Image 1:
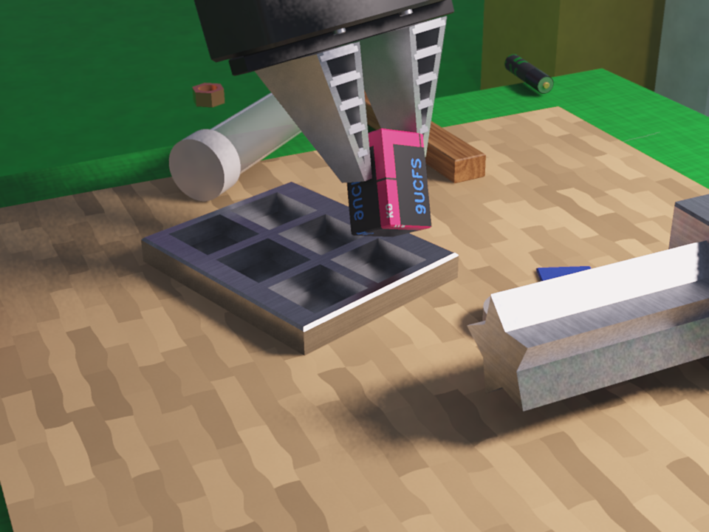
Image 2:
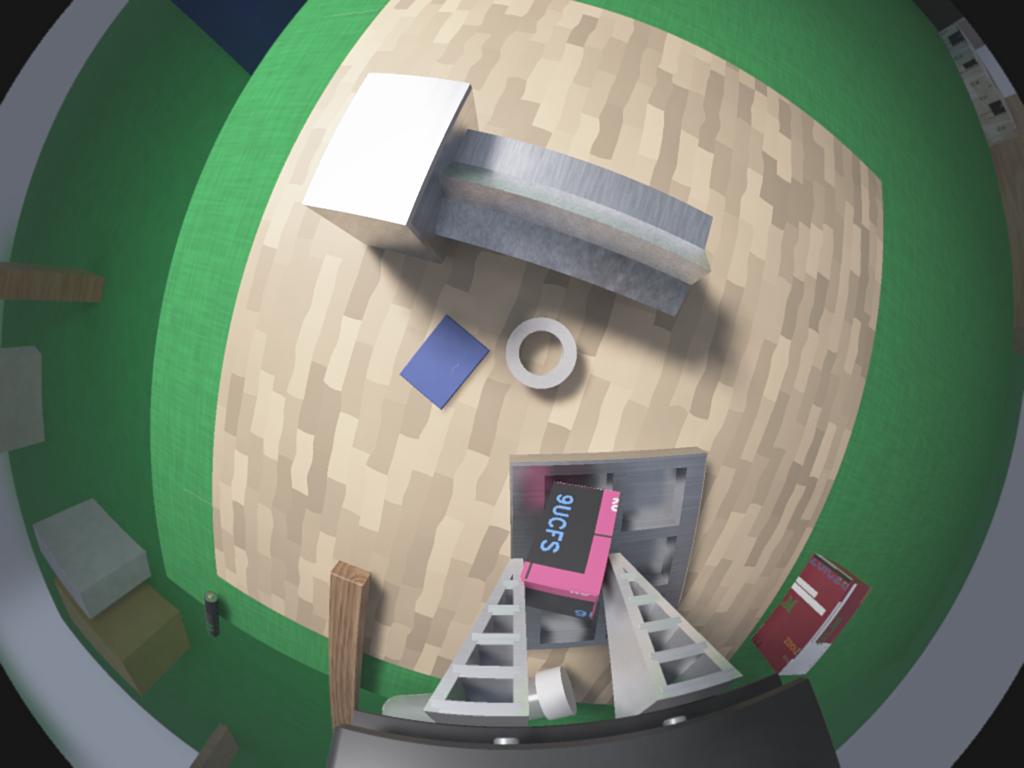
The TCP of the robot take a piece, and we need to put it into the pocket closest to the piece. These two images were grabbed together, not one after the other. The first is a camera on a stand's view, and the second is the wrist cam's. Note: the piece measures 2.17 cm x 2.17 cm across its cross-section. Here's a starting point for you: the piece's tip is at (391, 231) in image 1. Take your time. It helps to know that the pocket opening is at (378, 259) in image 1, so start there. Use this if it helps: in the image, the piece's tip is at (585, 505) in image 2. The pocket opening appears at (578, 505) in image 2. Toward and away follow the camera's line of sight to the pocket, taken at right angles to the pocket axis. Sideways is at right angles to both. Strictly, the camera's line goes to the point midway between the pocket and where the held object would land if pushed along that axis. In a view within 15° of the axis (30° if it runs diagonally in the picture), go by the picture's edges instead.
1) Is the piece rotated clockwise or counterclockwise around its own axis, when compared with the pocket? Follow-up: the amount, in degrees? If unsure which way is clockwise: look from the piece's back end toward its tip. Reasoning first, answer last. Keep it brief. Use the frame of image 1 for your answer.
Across its tip, its midline runs from (371, 231) to (410, 232)
Matched to the pocket, that would run from (371, 231) to (410, 232)
So it's rolled about 0°
Answer: 0°
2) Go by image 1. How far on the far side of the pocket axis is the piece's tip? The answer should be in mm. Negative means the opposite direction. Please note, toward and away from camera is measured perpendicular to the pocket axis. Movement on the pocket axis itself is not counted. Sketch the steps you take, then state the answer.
Image 1: tip at (391, 231), pocket at (378, 259)
Image 2: tip at (585, 505), pocket at (578, 505)
Let g be the gap along the axis, d the offset away from image 1's camera, and s the offset to the right in image 1
s ≈ 5.1 mm
In image 1 it looks 10.5 mm out along the axis: 0.88 g + 0.47 d = 10.5
In image 2 it looks 2.3 mm across the axis (right is positive): -0.92 d - 0.39 s = 2.3
Solving: g = 14.4 mm, d = -4.7 mm
Answer: -4.7
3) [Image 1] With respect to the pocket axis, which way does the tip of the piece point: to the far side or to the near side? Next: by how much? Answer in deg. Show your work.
If it were straight, the piece would be seen about 64° from end-on
It's seen about 98° from end-on
Its back end leans 98 - 64 = 34° to the far side, so its tip points to the near side
Answer: 34° to the near side
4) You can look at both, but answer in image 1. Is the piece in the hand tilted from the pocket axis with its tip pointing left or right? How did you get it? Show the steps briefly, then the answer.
Tip at (391, 231)
30 mm back along its center line: (384, 154)
If it were straight, that would be at (391, 158)
The difference has a component of 7.5 px left
At about 2.68 px/mm, that's 7.5 / 2.68 = 2.8 mm
Its back end leans asin(2.8 / 30) = 5° that way, so its tip points right
Answer: Right
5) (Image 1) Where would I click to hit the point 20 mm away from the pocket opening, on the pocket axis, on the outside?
(378, 213)
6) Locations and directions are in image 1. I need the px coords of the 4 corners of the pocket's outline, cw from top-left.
(330, 259), (378, 237), (426, 259), (378, 283)
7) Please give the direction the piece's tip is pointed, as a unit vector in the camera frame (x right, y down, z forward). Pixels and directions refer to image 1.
[0.09, 0.99, -0.11]
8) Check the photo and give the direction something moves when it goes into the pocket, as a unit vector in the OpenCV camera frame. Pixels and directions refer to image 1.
[0.01, 0.88, 0.47]
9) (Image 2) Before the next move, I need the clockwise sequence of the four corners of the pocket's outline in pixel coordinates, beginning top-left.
(544, 475), (613, 472), (608, 532), (543, 536)
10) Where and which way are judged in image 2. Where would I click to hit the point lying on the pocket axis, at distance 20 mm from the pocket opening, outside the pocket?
(588, 530)
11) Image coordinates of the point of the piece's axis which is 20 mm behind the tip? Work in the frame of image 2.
(572, 554)
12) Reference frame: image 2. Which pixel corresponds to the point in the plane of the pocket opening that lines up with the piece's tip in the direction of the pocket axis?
(578, 489)
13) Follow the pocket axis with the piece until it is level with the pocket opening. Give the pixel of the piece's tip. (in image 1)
(391, 265)
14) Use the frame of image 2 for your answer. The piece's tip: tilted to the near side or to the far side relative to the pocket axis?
Near side
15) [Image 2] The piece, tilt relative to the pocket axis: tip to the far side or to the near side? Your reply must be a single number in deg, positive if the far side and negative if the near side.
-20
